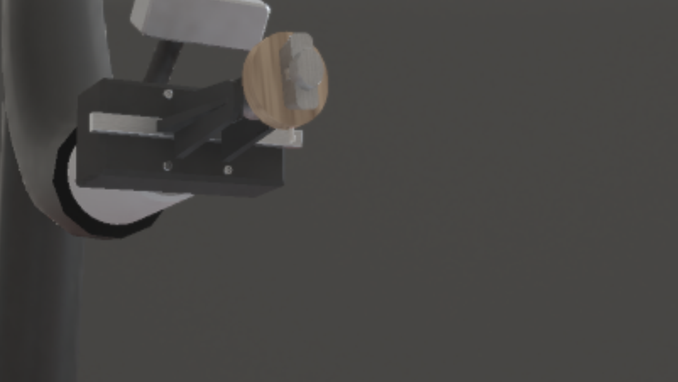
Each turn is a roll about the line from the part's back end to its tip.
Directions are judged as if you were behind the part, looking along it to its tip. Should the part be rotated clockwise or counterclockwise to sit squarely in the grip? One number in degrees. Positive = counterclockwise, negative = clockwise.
5.2
